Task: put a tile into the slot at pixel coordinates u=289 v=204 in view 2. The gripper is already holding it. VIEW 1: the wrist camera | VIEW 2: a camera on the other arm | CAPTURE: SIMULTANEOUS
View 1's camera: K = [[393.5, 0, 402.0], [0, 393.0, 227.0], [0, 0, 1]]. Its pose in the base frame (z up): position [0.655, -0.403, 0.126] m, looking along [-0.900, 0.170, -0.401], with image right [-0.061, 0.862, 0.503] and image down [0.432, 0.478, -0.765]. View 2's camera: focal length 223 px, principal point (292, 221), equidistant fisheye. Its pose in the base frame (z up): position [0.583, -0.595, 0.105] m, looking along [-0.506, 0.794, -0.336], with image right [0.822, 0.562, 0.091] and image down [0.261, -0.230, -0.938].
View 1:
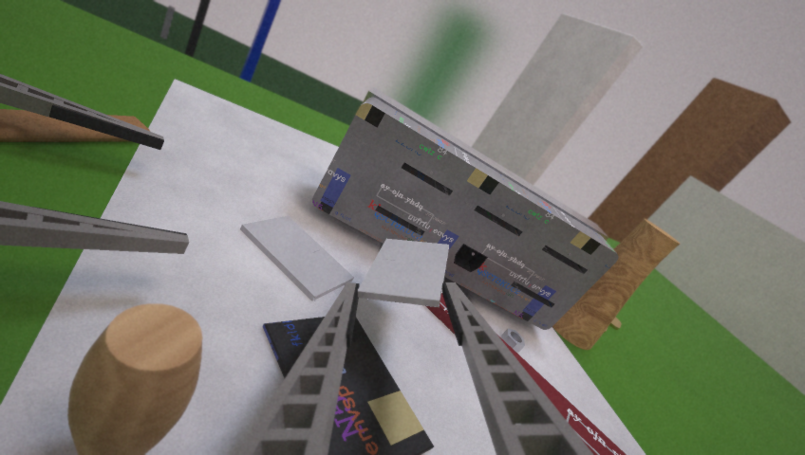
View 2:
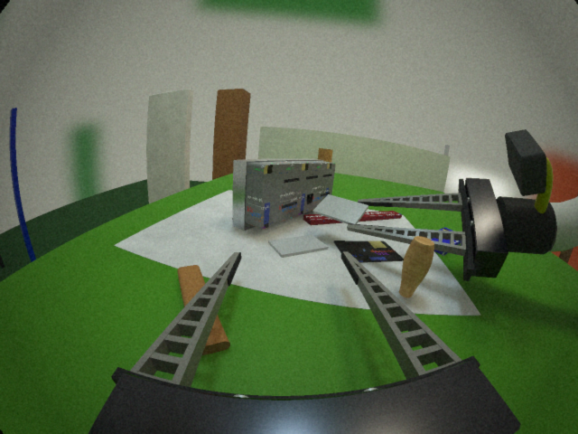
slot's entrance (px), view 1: (400, 221)
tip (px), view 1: (417, 244)
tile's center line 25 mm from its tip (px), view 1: (409, 265)
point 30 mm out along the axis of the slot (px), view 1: (396, 243)
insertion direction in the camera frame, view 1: [0.06, -0.43, 0.90]
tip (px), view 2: (320, 203)
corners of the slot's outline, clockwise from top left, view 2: (281, 205), (297, 201), (296, 204), (281, 208)
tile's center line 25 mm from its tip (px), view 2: (338, 208)
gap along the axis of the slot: 40.4 mm
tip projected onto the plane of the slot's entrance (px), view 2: (293, 196)
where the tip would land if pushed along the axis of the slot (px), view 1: (419, 214)
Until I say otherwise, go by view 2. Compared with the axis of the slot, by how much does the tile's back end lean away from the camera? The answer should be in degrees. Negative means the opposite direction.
-8
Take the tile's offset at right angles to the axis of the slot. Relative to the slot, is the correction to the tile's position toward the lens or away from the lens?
Toward the lens
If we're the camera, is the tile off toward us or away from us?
away from us
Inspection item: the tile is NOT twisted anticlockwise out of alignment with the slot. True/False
False
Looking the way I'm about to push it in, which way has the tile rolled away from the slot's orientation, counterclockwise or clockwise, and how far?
Counterclockwise, 29°.
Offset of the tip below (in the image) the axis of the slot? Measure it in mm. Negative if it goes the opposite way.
-12.2
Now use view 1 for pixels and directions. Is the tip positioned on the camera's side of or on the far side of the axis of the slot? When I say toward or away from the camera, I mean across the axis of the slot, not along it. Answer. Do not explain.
camera's side
